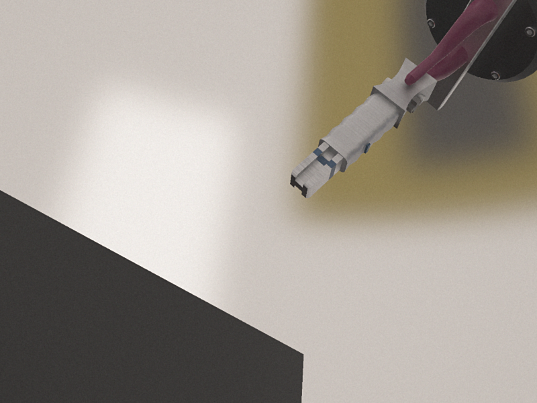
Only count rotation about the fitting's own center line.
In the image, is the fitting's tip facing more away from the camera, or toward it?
toward
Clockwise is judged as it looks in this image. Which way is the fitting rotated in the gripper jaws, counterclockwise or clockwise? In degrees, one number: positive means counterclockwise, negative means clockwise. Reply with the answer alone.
+4
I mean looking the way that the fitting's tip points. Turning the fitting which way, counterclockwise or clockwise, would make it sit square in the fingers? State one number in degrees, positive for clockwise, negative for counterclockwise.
-4
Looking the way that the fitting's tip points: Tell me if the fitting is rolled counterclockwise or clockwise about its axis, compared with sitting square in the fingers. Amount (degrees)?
clockwise, 4 degrees
